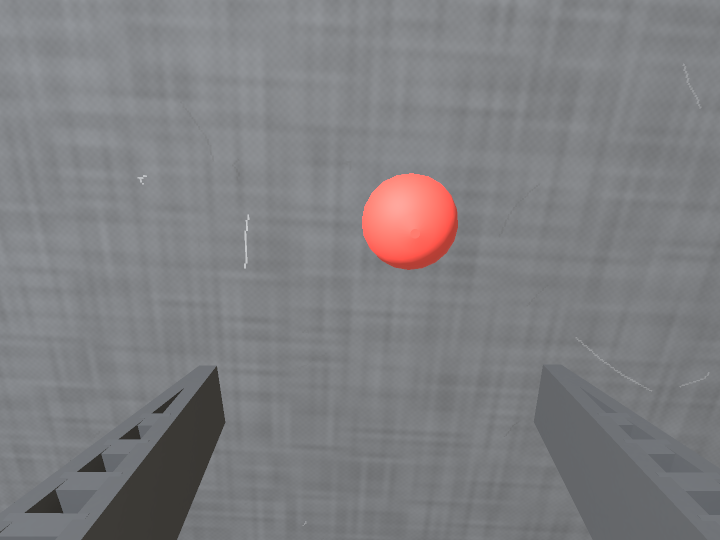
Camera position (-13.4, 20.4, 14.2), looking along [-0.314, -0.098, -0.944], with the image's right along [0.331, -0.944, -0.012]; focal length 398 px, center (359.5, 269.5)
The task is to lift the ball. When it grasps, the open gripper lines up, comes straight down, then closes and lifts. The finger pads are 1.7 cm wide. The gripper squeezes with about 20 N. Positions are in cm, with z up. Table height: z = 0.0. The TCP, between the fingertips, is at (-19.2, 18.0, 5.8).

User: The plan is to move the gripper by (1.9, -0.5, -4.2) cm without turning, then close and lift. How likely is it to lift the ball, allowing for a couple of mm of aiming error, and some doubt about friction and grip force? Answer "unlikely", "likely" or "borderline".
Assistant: unlikely
